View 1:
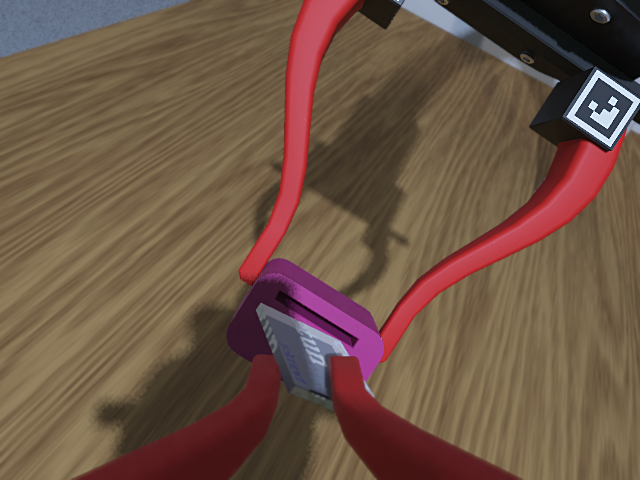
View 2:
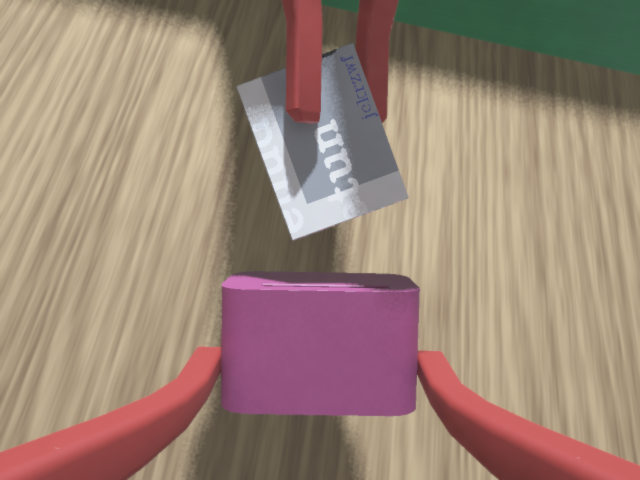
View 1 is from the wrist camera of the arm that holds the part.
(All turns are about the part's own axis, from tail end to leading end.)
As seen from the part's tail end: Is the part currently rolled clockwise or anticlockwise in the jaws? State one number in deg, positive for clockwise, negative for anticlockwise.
33.9
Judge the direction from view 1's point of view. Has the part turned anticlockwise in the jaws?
No
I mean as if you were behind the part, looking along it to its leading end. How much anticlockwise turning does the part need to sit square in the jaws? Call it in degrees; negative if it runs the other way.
33.9
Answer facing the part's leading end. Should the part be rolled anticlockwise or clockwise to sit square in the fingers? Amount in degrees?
33.9° clockwise
